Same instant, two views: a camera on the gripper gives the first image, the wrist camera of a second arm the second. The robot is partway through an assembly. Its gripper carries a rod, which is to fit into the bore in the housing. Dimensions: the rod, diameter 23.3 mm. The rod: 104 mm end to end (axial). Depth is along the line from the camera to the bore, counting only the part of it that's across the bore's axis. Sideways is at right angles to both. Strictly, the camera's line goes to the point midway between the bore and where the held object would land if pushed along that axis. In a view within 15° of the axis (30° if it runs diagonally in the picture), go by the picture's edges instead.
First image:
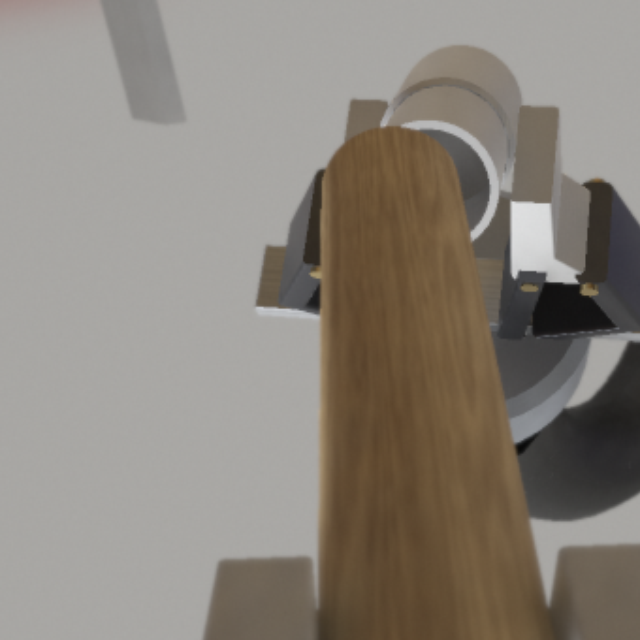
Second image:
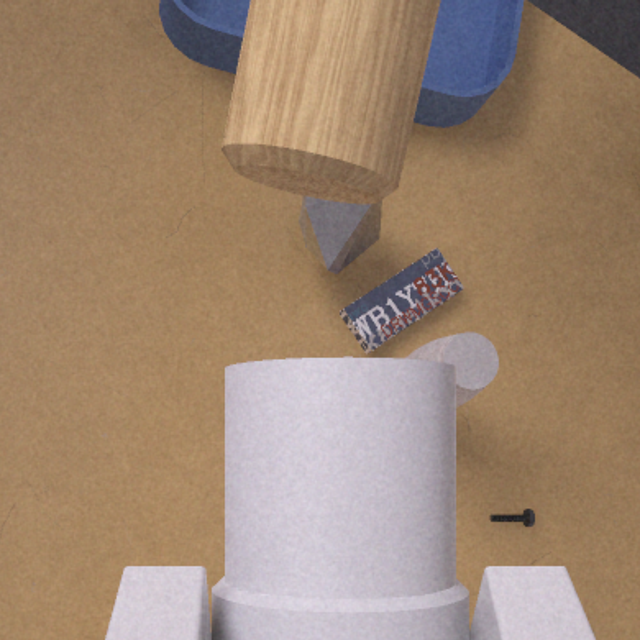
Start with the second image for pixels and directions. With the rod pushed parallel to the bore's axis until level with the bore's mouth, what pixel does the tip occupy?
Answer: [306, 376]
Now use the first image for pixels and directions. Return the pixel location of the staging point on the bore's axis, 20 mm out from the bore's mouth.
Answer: [414, 228]
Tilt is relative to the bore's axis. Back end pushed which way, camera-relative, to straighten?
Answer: Toward the camera.
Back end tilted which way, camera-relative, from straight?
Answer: Away from the camera.
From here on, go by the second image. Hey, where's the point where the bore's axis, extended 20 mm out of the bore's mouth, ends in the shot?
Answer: [338, 201]
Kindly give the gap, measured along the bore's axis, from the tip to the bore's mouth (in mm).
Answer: 24.7 mm
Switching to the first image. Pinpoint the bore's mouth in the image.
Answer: [429, 189]
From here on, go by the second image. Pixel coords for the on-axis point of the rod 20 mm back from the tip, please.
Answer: [340, 25]
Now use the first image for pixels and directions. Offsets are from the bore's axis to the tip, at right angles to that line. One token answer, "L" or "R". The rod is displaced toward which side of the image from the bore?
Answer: L
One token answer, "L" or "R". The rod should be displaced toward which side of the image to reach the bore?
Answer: R
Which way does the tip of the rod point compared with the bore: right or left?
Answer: Left
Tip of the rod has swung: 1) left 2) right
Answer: 1
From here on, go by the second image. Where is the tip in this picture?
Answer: [306, 185]
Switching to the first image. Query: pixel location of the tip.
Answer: [390, 185]
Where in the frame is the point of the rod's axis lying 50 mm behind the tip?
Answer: [408, 368]
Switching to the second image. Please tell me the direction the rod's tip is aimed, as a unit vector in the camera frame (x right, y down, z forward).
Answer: [-0.21, 0.97, 0.14]
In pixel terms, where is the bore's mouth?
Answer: [338, 369]
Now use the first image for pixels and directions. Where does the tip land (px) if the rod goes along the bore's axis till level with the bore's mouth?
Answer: [411, 141]
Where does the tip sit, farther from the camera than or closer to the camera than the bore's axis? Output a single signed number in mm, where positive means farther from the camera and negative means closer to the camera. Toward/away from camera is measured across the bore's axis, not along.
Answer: -7.4
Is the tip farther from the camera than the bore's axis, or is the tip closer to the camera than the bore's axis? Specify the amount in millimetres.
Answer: closer, 7.4 mm
